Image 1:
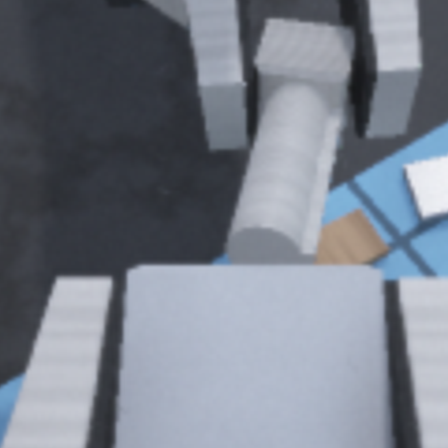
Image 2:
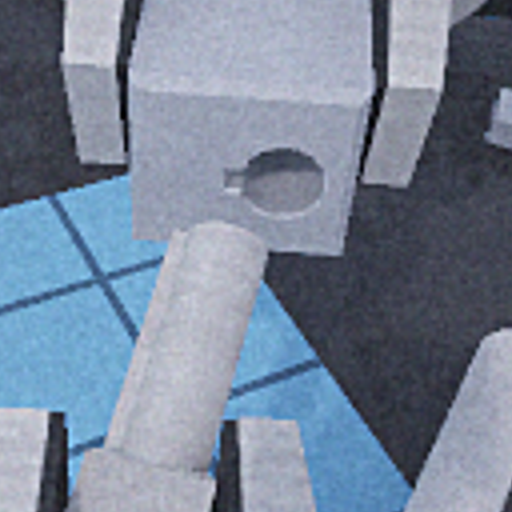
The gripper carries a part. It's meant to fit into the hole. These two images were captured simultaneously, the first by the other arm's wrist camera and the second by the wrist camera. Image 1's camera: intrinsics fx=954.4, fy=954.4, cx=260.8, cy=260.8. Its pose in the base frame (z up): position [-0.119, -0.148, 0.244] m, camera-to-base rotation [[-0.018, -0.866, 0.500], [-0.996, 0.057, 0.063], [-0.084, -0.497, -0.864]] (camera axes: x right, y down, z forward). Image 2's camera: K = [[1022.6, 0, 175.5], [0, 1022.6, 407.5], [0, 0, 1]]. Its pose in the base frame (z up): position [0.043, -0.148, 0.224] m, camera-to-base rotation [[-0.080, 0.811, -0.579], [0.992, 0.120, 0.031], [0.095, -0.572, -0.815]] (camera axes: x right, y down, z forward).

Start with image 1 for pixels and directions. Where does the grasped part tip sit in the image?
(263, 254)

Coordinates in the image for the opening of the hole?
(214, 310)

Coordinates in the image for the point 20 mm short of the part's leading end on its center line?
(285, 162)

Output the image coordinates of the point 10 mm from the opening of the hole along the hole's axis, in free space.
(216, 244)

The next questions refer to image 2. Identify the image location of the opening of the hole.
(282, 185)

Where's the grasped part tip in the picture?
(227, 246)

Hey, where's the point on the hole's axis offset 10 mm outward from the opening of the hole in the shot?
(279, 236)

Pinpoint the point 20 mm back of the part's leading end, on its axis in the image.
(186, 383)

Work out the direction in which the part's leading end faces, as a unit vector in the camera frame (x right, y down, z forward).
[0.27, -0.89, 0.36]

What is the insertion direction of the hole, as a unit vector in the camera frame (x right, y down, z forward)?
[0.10, -0.78, 0.61]

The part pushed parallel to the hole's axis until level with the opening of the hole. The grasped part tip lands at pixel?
(232, 196)

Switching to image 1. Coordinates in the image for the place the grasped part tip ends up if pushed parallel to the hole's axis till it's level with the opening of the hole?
(263, 318)

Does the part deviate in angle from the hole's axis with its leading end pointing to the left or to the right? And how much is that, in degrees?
10° left

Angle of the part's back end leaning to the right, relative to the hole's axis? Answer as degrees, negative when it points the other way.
+10

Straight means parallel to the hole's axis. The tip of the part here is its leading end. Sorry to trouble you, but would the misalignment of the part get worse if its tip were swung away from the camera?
No

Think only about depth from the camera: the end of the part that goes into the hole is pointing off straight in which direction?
Toward the camera

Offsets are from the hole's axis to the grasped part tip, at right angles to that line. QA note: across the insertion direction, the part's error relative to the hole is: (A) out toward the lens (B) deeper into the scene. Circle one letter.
B

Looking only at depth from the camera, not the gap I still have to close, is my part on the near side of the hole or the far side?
It's on the far side.

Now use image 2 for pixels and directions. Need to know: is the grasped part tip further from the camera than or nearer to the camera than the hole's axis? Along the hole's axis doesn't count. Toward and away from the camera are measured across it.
Further

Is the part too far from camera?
Yes

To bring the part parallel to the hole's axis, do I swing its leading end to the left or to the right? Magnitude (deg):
10° left

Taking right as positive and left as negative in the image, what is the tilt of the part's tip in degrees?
10°
